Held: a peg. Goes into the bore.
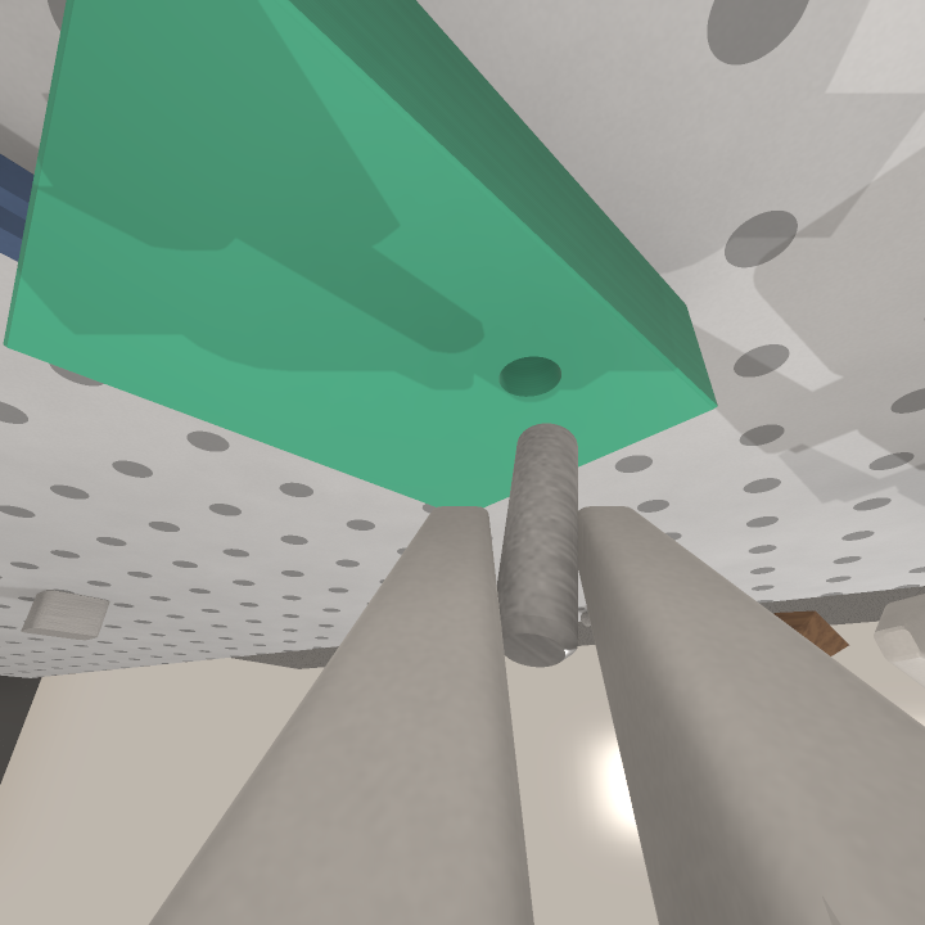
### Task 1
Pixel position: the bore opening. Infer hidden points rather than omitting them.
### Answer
(530, 377)
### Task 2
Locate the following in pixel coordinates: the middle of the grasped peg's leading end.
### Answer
(547, 442)
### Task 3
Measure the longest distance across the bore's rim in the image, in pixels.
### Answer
63 px
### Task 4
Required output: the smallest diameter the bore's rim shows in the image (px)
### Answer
40 px
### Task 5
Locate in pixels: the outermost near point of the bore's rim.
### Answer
(527, 356)
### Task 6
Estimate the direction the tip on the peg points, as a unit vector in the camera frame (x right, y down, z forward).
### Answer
[0.17, -0.65, 0.74]
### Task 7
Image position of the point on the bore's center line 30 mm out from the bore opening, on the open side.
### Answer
(546, 569)
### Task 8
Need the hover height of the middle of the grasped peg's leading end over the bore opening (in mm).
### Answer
11 mm
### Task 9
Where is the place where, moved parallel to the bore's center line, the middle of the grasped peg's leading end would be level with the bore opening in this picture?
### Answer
(541, 381)
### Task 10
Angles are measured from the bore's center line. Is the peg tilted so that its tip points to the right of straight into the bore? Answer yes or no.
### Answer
yes
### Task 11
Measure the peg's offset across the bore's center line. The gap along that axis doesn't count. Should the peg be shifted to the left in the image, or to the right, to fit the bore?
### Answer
It should be shifted to the left.
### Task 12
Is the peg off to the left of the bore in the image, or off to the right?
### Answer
It's off to the right.
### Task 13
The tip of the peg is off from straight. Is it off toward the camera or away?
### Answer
away
